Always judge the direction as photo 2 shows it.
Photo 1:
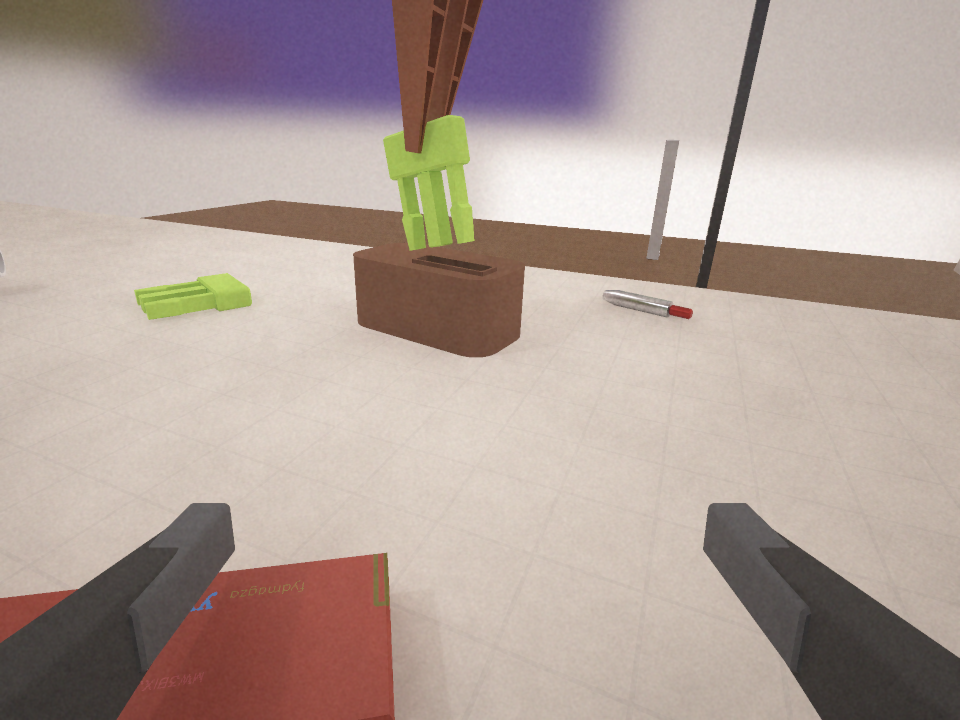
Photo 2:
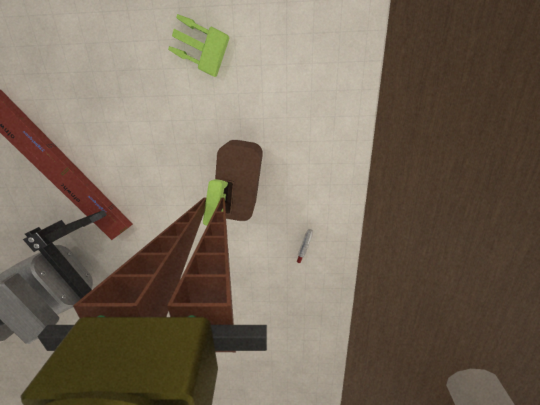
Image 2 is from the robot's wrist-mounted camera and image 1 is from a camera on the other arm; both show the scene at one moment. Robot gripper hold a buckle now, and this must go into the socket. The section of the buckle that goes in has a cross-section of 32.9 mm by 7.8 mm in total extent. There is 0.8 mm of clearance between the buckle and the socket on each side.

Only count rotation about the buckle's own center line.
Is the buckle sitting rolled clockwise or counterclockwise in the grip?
clockwise
